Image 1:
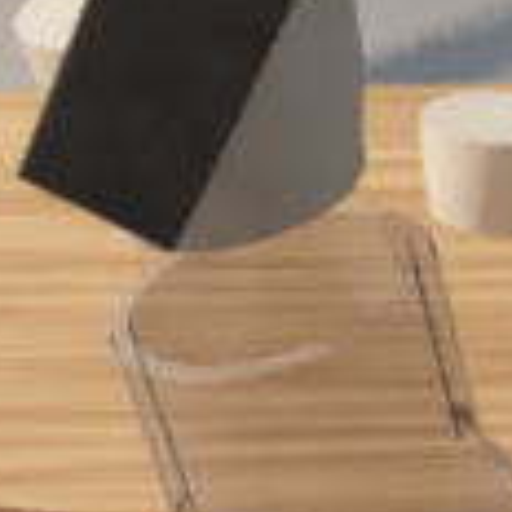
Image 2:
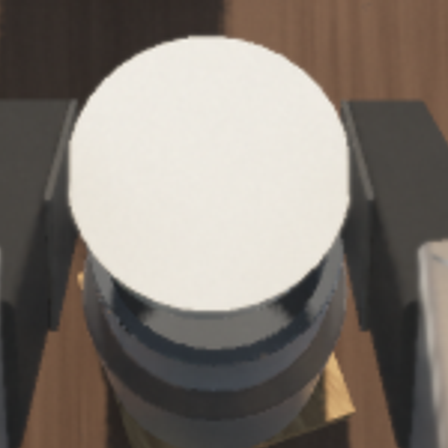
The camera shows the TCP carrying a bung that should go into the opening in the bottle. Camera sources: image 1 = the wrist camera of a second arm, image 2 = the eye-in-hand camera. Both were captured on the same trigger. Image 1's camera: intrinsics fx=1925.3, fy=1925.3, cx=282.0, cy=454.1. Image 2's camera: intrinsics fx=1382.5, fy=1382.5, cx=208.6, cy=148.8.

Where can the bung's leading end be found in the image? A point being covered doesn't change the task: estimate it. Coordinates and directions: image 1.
(239, 191)

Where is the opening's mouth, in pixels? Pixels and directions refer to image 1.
(269, 285)

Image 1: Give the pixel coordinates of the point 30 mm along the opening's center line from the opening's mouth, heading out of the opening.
(190, 29)

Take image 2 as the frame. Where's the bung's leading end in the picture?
(207, 217)

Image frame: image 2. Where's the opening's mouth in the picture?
(215, 236)

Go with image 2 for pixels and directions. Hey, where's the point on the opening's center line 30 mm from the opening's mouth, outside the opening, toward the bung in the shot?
(216, 177)

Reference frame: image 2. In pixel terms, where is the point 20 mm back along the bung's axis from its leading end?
(208, 177)

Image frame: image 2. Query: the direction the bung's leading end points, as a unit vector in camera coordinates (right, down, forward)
[-0.01, 0.29, 0.96]

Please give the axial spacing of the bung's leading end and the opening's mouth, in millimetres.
12.1 mm

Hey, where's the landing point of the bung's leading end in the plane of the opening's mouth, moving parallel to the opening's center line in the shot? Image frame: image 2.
(207, 238)

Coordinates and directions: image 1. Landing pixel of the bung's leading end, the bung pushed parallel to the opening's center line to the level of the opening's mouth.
(269, 290)

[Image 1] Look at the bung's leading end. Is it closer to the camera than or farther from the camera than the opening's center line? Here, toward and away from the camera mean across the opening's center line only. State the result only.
Closer

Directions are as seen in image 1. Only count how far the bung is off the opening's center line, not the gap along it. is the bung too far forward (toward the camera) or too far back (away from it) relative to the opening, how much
too far forward, 1.3 mm

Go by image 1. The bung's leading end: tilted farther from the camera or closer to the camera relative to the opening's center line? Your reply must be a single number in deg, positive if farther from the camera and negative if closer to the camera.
0

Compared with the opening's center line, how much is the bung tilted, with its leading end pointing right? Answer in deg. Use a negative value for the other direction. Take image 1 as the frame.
-1
